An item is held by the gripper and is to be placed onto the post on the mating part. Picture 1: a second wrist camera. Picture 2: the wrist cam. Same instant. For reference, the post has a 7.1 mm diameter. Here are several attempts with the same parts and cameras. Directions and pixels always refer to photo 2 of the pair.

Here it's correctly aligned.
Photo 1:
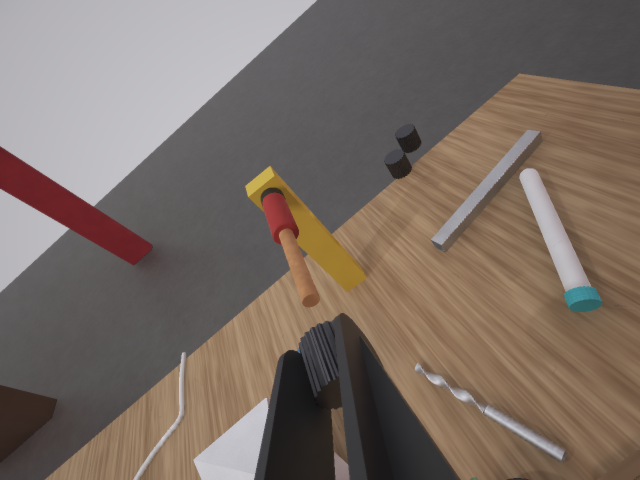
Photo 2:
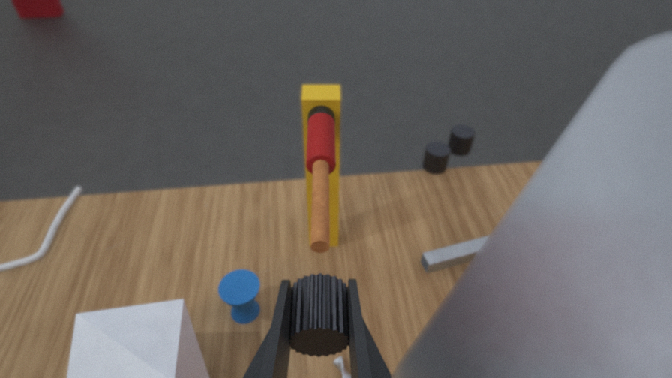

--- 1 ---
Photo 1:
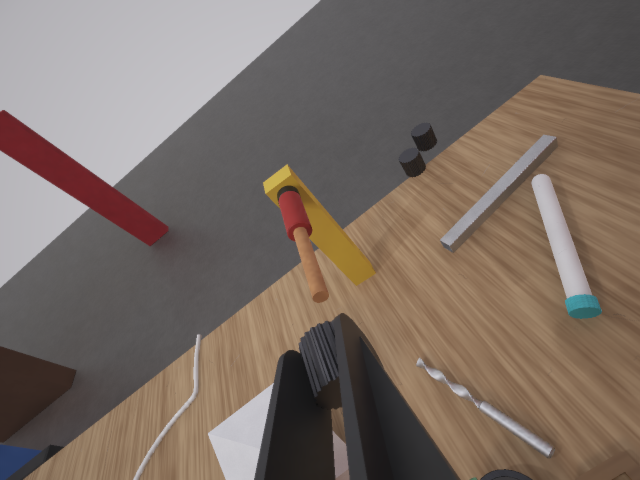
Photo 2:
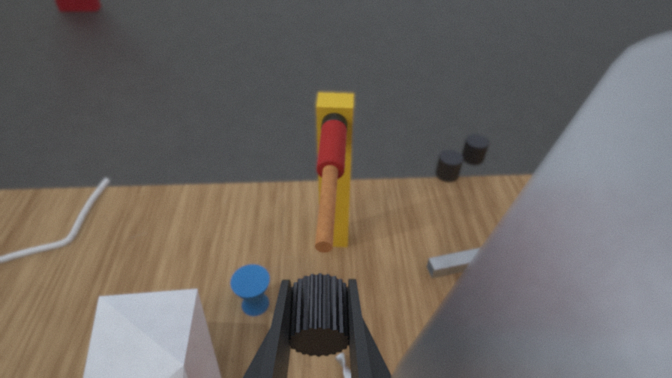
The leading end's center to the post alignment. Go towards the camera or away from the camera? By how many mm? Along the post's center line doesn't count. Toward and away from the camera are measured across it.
8.9 mm away
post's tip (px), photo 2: (323, 247)
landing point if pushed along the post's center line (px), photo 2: (324, 232)

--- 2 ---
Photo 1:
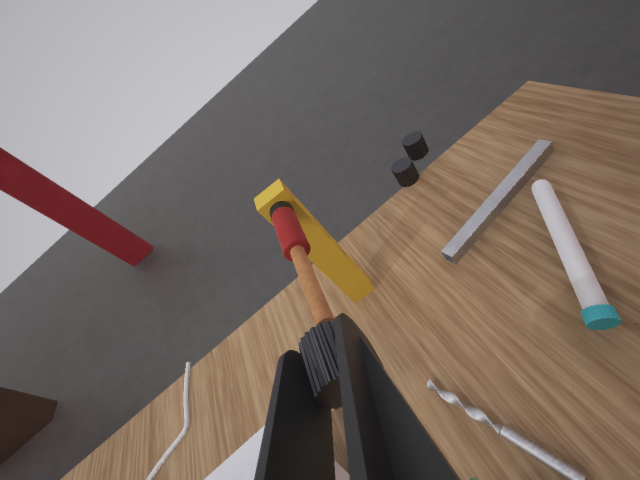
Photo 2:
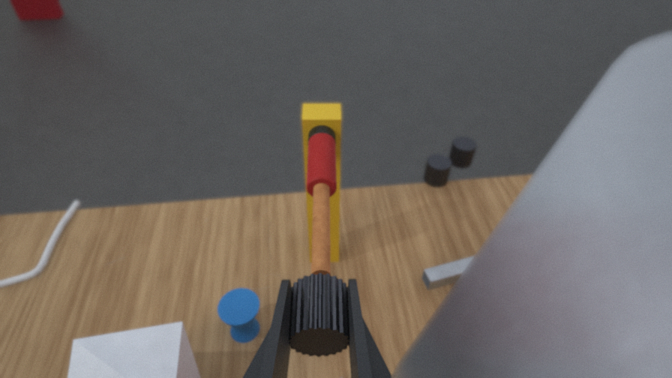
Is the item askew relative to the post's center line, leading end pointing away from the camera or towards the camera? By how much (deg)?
0.0 degrees
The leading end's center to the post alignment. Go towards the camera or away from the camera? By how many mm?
5.5 mm away
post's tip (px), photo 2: (320, 275)
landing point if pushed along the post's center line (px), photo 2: (319, 266)

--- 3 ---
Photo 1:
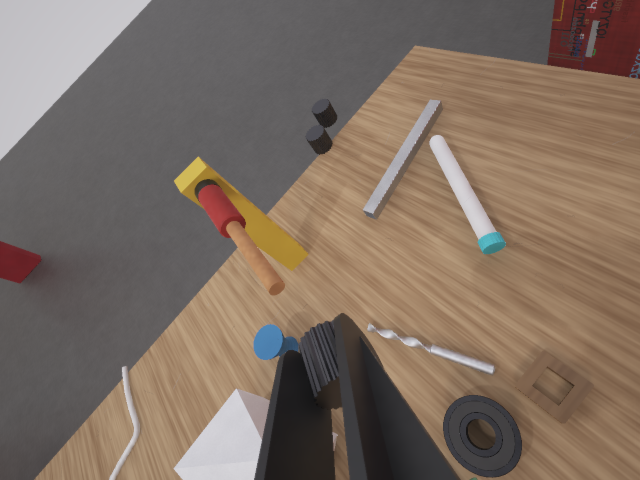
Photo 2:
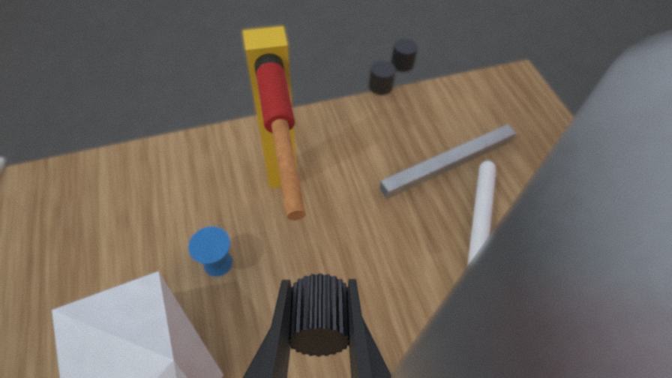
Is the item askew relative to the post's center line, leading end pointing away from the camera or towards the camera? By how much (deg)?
13.7 degrees away
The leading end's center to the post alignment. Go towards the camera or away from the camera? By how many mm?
0.9 mm towards
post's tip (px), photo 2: (296, 215)
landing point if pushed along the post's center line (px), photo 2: (305, 215)
